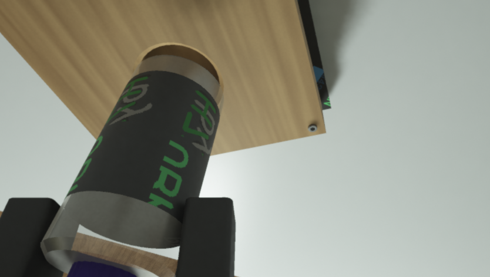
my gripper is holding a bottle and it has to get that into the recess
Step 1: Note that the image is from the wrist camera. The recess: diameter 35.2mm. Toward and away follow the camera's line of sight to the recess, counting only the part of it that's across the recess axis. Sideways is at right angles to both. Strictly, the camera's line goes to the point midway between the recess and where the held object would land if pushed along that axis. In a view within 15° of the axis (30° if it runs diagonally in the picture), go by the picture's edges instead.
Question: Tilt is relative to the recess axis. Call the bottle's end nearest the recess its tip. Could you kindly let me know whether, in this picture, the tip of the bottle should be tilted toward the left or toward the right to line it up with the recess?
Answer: The tip should be tilted toward the left.

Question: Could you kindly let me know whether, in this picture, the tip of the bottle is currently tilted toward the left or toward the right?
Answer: The tip is tilted toward the right.

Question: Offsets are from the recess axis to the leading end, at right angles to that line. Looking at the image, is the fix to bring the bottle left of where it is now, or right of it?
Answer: The fix is to bring it left.

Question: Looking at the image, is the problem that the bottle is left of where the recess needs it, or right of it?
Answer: It's right of it.

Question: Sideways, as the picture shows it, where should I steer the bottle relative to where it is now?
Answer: Further left

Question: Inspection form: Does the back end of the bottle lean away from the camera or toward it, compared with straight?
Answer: The back end leans 8° away from the camera.

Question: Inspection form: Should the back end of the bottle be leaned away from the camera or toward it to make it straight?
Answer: The back end should be leaned 8° toward the camera.

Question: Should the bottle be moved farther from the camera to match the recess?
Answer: Yes

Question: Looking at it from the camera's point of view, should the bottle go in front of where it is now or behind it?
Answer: behind

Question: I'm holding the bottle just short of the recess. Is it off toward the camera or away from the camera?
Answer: It's off toward the camera.
